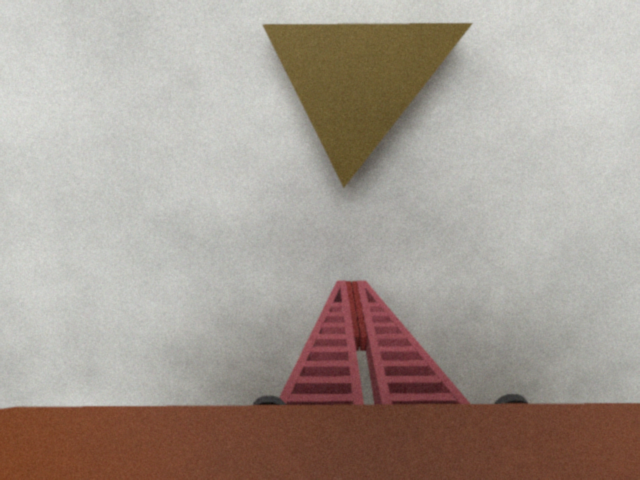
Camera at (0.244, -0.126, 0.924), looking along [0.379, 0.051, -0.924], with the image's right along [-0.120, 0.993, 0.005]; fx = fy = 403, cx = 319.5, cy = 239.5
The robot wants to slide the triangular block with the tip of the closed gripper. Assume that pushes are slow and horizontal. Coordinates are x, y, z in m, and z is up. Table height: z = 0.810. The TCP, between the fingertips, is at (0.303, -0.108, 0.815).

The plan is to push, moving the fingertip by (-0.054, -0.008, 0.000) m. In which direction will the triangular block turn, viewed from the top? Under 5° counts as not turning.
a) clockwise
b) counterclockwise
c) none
a

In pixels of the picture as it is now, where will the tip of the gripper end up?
(352, 100)

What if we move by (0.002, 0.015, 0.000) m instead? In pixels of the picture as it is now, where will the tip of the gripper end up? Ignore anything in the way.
(397, 298)

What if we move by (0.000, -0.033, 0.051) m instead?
(199, 402)

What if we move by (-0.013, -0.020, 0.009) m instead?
(289, 254)

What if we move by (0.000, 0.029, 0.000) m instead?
(444, 297)
